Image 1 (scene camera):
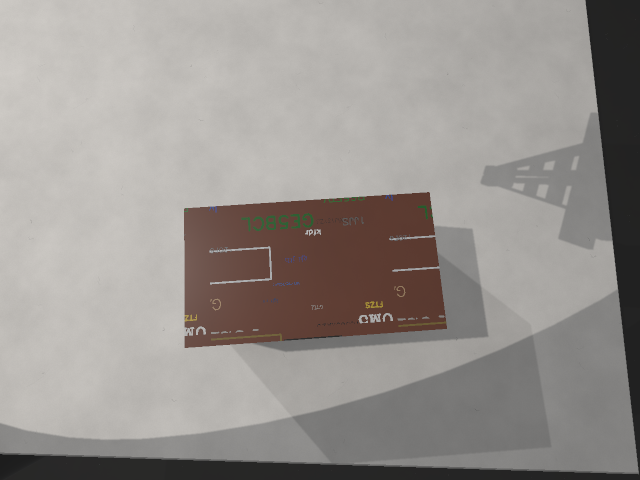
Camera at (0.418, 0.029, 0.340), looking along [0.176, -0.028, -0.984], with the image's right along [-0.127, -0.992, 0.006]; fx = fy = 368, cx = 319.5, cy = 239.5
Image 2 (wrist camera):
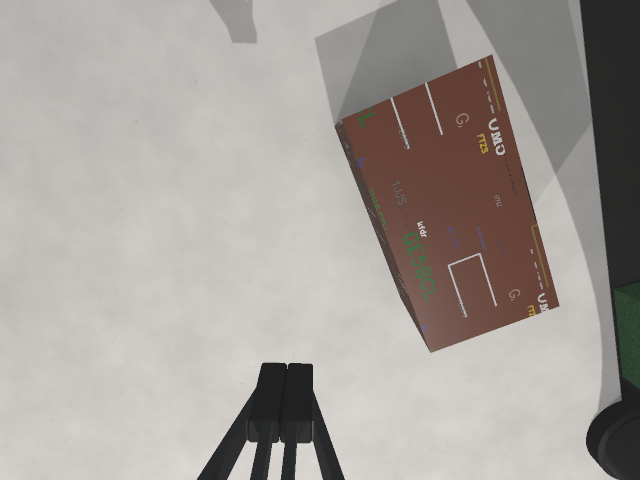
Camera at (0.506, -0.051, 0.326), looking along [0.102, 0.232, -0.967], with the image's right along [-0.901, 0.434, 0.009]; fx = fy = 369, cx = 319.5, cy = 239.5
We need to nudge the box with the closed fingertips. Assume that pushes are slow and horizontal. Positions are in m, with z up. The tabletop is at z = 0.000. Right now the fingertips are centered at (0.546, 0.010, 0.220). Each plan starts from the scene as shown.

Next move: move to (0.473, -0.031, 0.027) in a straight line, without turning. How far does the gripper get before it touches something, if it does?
About 0.140 m

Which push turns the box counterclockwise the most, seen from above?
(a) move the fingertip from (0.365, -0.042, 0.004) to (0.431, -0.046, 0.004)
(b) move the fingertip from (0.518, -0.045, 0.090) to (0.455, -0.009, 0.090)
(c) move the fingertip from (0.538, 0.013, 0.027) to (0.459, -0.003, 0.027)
(a)

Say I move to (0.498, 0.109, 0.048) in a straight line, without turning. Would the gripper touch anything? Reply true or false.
true

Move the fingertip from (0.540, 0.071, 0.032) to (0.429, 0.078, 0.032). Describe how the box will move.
It slides, and turns counterclockwise by about 40° (seen from above).

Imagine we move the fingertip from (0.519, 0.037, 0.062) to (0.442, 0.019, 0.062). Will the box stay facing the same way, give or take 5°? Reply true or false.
false

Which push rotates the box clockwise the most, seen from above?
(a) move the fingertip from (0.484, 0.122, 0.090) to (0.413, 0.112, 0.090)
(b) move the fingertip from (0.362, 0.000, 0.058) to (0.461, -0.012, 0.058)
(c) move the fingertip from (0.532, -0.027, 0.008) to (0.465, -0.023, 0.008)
(c)

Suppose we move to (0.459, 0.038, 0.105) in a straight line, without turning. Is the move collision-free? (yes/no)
yes
